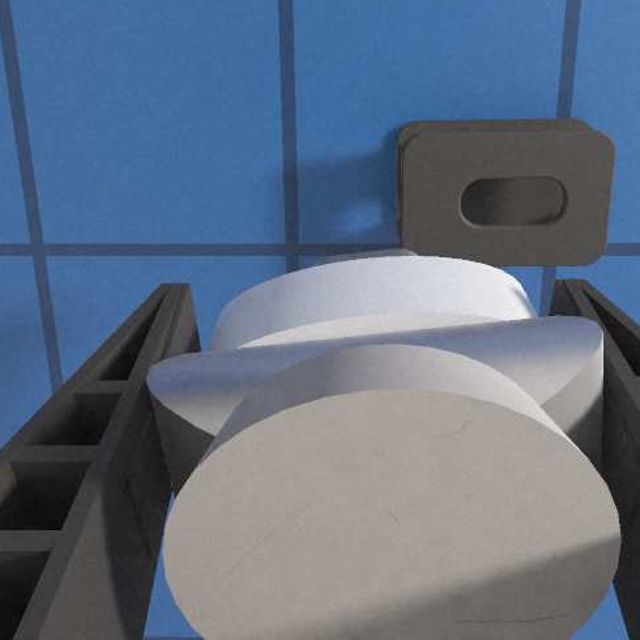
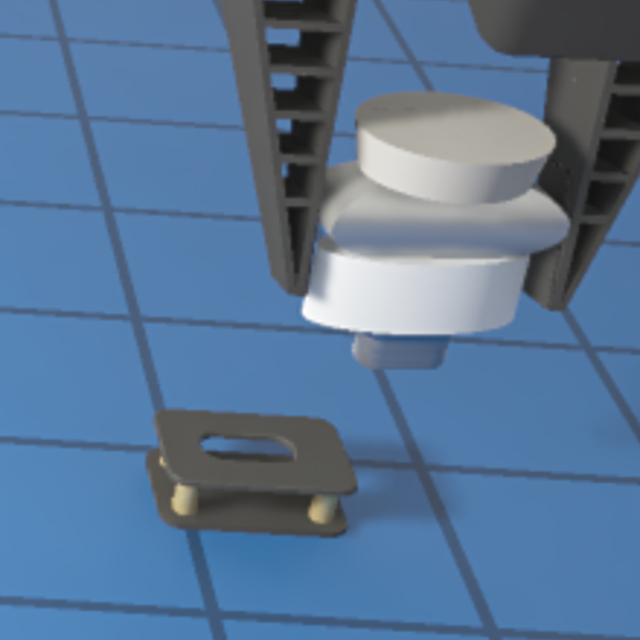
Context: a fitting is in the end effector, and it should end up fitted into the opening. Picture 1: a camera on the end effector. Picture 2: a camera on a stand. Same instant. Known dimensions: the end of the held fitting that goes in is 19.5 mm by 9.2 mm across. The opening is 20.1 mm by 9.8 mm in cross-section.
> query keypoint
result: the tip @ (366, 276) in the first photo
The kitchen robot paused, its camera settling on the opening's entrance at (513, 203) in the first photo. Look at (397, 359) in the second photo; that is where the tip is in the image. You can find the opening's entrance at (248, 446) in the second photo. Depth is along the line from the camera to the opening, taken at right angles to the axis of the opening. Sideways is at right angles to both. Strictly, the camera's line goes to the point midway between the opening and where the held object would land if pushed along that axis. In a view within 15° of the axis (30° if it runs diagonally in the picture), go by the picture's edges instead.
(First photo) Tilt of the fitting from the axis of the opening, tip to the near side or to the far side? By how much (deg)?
1.5° to the near side
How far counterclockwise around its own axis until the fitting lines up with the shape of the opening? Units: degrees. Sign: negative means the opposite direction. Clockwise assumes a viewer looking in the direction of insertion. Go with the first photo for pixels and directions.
-6.1
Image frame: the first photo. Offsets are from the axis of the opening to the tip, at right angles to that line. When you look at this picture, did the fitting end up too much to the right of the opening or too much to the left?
left
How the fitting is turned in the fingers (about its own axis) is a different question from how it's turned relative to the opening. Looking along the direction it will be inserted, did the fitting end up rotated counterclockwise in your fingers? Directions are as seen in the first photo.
Yes
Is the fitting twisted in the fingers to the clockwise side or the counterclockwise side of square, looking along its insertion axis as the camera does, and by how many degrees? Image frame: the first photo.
the counterclockwise side, 6.1 degrees
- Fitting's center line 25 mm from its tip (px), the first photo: (373, 362)
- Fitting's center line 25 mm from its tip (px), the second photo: (422, 256)
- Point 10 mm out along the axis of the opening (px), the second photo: (256, 408)
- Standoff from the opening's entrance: 21.3 mm
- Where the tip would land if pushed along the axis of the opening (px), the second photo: (375, 440)
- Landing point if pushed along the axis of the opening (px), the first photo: (363, 230)
